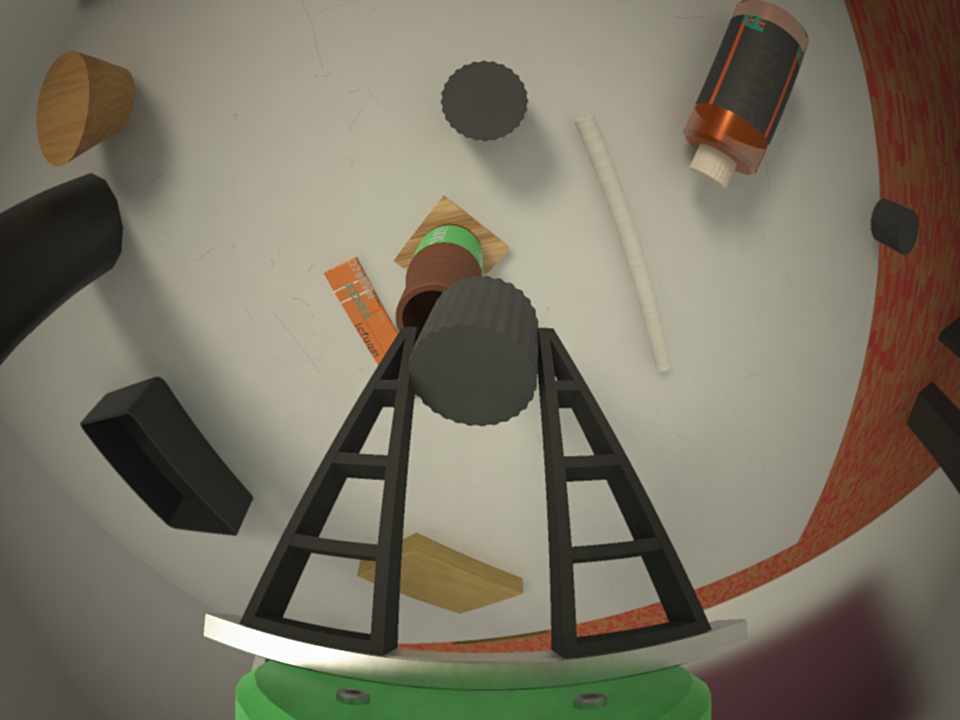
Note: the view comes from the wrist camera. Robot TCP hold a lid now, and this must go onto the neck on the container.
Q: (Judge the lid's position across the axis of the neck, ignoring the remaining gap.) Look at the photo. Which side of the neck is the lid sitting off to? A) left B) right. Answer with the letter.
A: B
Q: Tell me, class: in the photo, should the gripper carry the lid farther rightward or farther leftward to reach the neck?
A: It should carry it farther leftward.
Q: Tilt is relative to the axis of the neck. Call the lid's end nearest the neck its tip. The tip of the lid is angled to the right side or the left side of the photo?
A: It is angled to the right side.
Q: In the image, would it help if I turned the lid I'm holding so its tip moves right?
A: No
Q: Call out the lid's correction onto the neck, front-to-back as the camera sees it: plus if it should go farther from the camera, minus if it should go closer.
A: +2.4 mm
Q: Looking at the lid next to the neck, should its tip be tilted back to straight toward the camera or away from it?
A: Its tip should be tilted back away from the camera.
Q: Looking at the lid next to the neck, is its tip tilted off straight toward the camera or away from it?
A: Its tip is tilted off toward the camera.
